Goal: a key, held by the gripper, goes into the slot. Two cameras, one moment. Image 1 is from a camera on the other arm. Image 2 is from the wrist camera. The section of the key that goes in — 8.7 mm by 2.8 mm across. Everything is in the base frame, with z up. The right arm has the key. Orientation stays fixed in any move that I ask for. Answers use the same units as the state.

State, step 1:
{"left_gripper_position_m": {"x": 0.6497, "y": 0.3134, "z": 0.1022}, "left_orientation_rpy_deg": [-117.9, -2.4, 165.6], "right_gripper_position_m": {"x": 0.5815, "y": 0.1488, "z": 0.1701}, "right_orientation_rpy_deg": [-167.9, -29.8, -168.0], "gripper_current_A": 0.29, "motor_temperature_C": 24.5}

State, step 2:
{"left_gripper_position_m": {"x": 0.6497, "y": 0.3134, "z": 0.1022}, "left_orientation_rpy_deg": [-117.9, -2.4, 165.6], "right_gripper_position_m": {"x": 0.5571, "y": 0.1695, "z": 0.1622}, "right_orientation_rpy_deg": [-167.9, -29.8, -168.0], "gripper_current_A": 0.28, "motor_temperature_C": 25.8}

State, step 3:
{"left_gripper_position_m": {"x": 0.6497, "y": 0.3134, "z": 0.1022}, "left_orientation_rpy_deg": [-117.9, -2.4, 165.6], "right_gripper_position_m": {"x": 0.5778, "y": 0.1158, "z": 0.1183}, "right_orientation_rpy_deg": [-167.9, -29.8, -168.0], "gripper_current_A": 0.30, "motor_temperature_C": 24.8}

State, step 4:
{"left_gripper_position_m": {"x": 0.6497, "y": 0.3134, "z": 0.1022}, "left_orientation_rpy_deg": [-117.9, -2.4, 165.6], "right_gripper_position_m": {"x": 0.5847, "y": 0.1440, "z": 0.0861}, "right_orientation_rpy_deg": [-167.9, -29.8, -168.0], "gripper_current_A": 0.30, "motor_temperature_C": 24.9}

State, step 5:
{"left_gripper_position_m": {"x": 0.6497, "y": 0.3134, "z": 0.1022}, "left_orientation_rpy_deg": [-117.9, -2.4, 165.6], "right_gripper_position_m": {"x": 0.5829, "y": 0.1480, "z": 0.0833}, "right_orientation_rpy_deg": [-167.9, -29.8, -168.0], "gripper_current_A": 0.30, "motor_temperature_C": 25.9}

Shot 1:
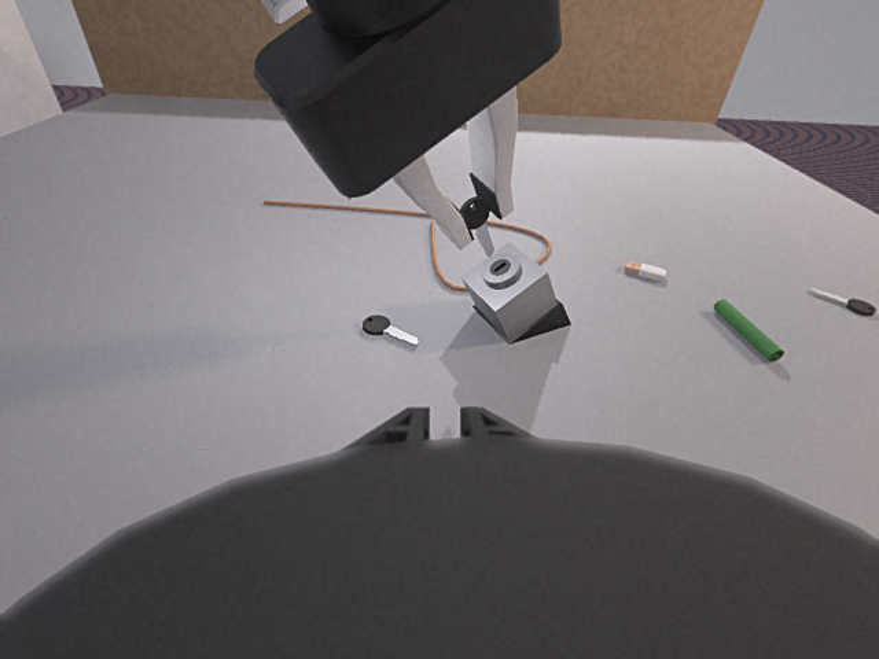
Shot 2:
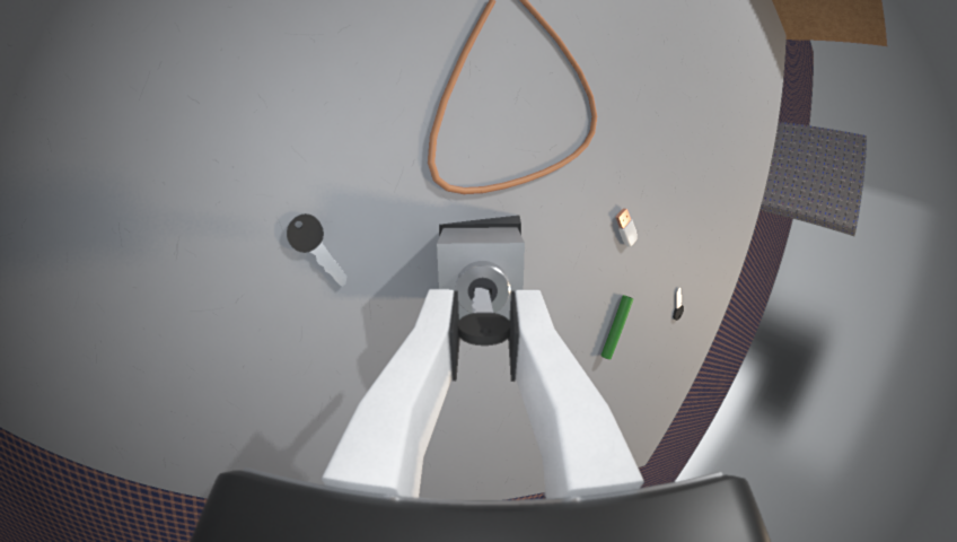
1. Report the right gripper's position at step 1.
{"x": 0.5815, "y": 0.1488, "z": 0.1701}

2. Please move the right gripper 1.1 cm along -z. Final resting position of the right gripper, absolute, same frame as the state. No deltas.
{"x": 0.5829, "y": 0.1480, "z": 0.0723}
